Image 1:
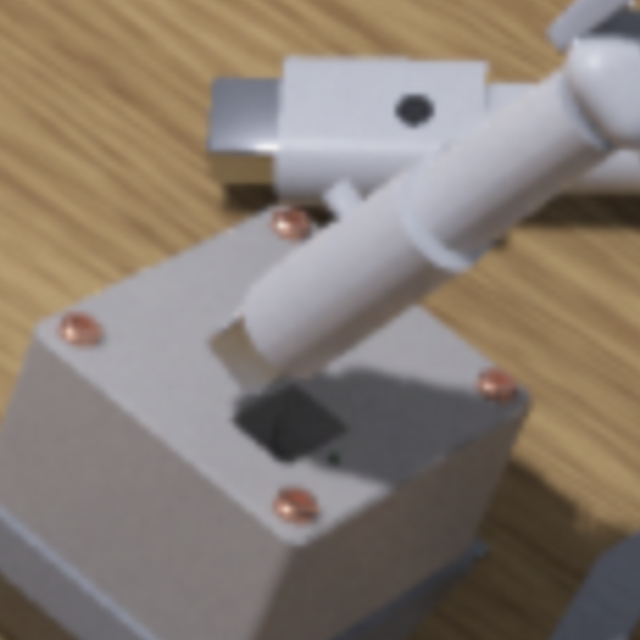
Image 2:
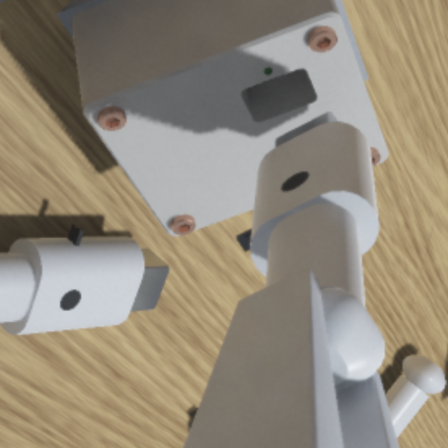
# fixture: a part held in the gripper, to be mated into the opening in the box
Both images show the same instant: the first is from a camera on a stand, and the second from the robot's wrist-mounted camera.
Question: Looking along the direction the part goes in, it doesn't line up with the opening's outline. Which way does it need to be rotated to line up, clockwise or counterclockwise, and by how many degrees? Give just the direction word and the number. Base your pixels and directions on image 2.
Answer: clockwise 10
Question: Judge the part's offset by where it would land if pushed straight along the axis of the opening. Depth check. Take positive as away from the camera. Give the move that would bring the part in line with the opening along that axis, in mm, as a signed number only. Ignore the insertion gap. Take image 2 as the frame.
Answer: -8.3
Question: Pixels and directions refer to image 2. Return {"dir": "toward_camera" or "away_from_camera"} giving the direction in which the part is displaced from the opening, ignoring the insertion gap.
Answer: {"dir": "away_from_camera"}
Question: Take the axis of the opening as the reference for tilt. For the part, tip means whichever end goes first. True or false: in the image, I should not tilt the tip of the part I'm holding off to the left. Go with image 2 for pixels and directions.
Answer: False
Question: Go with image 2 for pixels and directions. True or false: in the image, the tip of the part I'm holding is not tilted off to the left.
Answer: True
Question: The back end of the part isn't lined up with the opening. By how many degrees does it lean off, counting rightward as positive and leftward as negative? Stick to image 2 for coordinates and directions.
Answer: -7°
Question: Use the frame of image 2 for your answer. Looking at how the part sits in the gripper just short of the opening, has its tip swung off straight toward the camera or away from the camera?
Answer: Its tip has swung 25° away from the camera.
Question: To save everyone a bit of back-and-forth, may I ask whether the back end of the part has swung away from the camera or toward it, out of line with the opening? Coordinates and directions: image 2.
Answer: Toward
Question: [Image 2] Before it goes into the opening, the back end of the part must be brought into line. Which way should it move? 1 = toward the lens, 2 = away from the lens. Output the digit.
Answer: 2
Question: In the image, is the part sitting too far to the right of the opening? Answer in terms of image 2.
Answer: Yes
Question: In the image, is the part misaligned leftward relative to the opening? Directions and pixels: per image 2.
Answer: No
